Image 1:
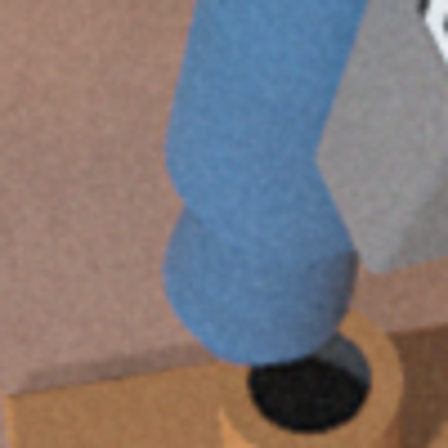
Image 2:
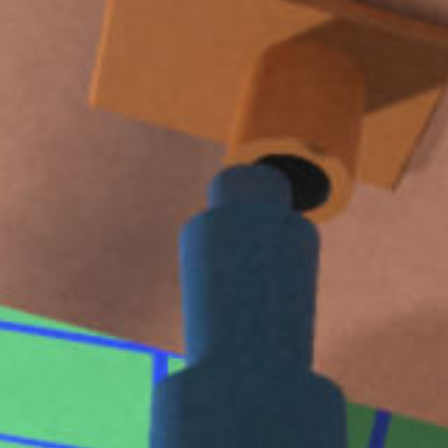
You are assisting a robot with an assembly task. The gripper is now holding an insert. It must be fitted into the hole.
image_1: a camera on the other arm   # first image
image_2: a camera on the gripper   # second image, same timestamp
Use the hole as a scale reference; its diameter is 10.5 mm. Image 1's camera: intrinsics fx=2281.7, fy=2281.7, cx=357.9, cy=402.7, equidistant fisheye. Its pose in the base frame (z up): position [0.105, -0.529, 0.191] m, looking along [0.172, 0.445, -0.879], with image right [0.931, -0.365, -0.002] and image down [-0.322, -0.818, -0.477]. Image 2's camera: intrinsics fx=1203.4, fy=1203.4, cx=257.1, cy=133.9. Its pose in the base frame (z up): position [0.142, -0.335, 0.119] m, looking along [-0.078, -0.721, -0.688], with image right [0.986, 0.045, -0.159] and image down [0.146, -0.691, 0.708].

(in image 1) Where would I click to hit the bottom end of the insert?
(244, 318)
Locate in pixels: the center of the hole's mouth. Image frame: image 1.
(309, 380)
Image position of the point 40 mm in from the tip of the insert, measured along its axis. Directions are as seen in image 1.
(332, 44)
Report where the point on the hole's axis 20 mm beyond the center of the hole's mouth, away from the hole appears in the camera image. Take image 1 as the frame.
(304, 252)
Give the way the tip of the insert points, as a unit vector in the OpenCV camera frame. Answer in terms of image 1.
[-0.19, 0.43, 0.88]
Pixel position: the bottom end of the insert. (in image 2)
(249, 185)
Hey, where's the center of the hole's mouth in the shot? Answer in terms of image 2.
(287, 184)
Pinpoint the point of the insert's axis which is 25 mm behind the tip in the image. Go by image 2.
(249, 390)
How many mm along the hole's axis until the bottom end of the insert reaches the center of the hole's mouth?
5.2 mm
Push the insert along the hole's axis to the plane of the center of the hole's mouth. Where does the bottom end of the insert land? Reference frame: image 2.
(257, 152)
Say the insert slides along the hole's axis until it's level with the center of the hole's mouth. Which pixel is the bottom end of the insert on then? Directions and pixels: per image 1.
(247, 349)
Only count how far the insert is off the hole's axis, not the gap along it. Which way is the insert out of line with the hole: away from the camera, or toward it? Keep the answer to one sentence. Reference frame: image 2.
It is out of line toward the camera.
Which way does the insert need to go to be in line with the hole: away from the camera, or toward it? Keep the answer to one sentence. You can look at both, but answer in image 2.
It needs to go away from the camera.
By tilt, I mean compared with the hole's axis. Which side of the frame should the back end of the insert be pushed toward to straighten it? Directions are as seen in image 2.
Left
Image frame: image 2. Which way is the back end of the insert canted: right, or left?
It's canted right.
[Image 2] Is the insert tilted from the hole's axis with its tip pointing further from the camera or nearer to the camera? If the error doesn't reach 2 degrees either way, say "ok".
nearer
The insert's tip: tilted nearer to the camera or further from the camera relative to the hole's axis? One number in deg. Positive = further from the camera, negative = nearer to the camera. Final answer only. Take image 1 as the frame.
3.4
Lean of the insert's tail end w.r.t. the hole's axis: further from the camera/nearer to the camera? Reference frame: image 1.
nearer
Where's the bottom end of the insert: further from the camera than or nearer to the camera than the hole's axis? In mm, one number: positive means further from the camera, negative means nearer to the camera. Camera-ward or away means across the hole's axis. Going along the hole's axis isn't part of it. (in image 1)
3.3
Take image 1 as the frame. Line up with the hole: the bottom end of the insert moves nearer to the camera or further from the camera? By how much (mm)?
nearer, 3.3 mm
